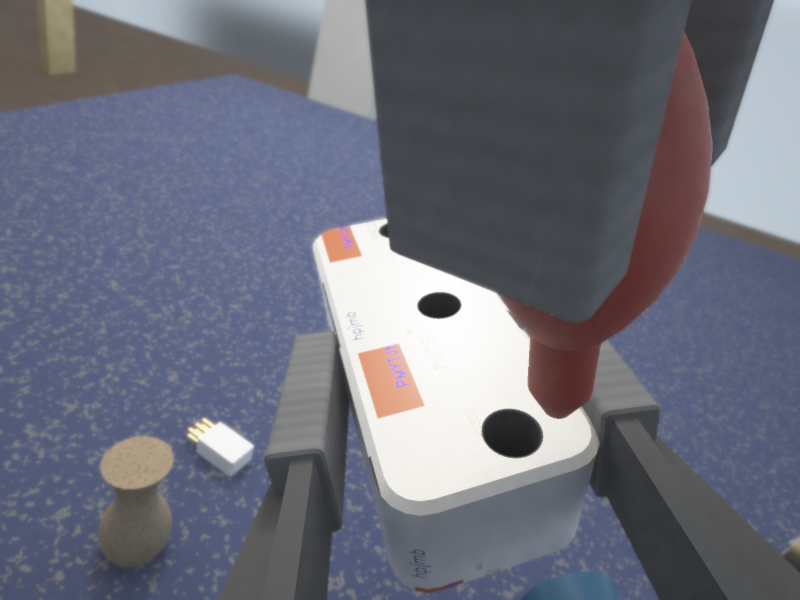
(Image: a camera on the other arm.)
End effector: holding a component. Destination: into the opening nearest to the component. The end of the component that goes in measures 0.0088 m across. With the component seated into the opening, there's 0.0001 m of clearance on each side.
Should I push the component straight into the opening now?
No. Tilt the component's back end 2° to the right, pivoting on its tip. Move the component 6.1 mm to the left and 0.7 mm further from the camera. Then slide it straight in.
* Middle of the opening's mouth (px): (511, 432)
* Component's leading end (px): (556, 408)
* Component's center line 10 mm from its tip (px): (562, 358)
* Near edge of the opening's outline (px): (507, 455)
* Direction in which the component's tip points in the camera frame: [0.10, 0.80, 0.59]
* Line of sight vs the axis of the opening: 38°
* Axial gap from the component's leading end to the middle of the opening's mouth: 8.4 mm
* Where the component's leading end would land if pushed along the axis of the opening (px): (550, 443)
